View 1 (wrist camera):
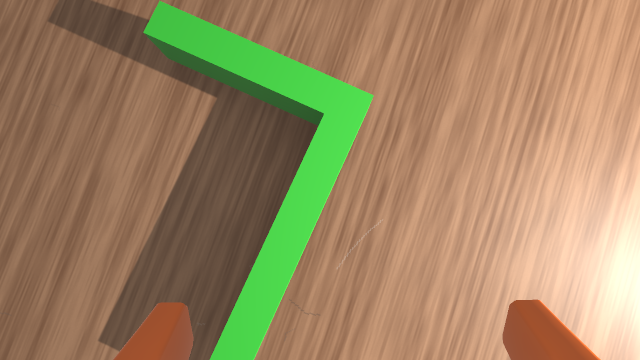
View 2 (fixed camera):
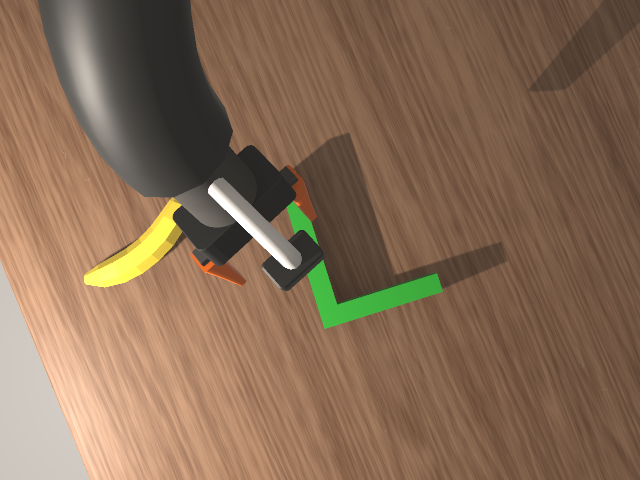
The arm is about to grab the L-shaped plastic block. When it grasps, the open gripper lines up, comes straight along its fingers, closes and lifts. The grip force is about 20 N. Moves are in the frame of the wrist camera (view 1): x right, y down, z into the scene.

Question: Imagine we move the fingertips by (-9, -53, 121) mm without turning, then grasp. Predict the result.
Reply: It's held firmly, and lifts cleanly.

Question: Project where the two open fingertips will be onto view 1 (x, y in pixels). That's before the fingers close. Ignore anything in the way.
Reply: (247, 137) and (382, 135)

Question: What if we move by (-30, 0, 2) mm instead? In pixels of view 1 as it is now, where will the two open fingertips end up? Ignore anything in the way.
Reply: (58, 320) and (366, 317)

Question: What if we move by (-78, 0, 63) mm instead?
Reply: (35, 264) and (219, 262)

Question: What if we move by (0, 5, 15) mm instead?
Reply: (210, 323) and (481, 321)
